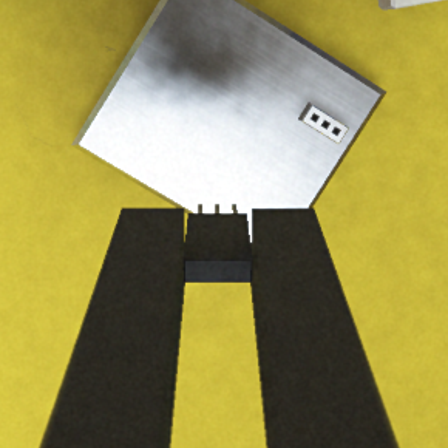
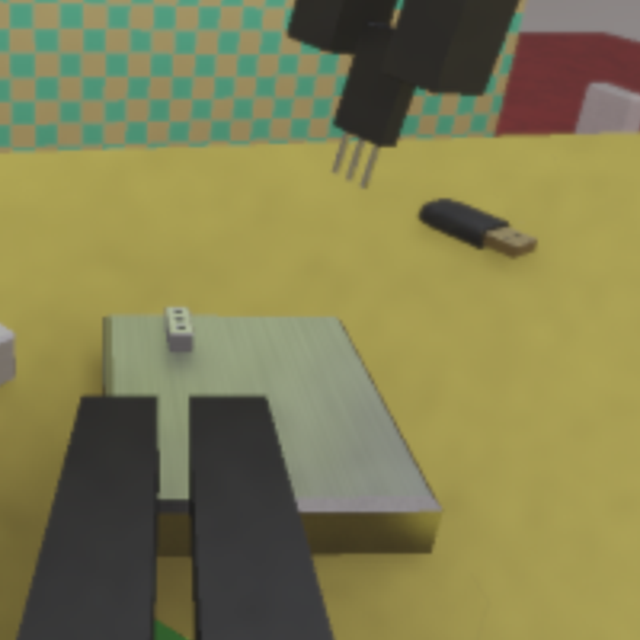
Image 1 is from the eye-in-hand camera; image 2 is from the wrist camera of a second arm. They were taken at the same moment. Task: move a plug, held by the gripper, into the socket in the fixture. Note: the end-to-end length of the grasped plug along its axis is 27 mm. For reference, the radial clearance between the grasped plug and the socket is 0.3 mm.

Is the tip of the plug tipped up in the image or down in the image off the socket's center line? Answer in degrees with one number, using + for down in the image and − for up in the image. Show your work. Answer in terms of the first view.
Tip at (217, 206)
20 mm back along its center line: (217, 251)
If it were straight, that would be at (226, 236)
The difference has a component of 14.9 px down in the image
At about 5.48 px/mm, that's 14.9 / 5.48 = 2.7 mm
Its tail end leans asin(2.7 / 20) = 8° that way, so its tip points up in the image
Final answer: -8
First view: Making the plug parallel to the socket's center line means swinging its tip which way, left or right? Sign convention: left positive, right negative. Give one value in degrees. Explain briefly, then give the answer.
Tip at (217, 206)
20 mm back along its center line: (217, 251)
If it were straight, that would be at (226, 236)
The difference has a component of 8.2 px left
At about 5.64 px/mm, that's 8.2 / 5.64 = 1.5 mm
Its tail end leans asin(1.5 / 20) = 4° that way, so its tip points right
Final answer: 4
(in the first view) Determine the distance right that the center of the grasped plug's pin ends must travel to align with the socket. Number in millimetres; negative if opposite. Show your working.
Tip at (217, 206), socket at (325, 124)
Gap along the axis ≈ 42.2 mm
Pushed straight in, it lands at (205, 164)
Its miss has a component of 119.7 px left
Scale that way ≈ 3.68 px/mm
Offset = 119.7 / 3.68 = 32.5 mm
Final answer: 32.5
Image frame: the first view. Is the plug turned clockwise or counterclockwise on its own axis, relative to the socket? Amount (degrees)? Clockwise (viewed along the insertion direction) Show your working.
Across its tip, its midline runs from (198, 206) to (237, 206)
Matched to the socket, that would run from (201, 196) to (233, 216)
So it's rolled about 32° counterclockwise
Final answer: 32 deg counterclockwise
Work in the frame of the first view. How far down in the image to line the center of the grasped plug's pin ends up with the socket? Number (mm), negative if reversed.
-10.6
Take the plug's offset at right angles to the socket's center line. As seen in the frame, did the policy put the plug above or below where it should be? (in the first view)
Below
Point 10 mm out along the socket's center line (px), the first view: (334, 130)
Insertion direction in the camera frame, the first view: [-0.07, -0.12, 0.99]
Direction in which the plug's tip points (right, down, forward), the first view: [0.00, -0.25, 0.97]
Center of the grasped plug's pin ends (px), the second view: (348, 180)
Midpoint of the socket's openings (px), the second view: (179, 319)
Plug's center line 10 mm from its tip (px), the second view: (365, 128)
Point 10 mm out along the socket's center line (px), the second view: (182, 279)
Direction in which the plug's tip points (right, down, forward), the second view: [-0.22, 0.89, 0.41]
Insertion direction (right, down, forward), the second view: [-0.06, 0.89, 0.44]
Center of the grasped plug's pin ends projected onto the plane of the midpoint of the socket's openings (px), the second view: (316, 373)
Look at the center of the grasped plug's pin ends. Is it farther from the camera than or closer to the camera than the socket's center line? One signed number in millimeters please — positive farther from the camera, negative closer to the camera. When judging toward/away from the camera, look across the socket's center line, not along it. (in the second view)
-15.5
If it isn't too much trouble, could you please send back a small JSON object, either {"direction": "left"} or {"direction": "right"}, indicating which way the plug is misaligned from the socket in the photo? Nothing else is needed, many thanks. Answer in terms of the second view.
{"direction": "right"}
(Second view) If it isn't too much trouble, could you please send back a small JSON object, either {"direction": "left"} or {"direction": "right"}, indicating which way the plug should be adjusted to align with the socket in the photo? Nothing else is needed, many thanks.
{"direction": "left"}
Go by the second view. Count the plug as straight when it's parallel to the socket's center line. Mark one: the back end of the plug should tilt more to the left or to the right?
left
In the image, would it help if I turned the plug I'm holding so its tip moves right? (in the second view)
Yes
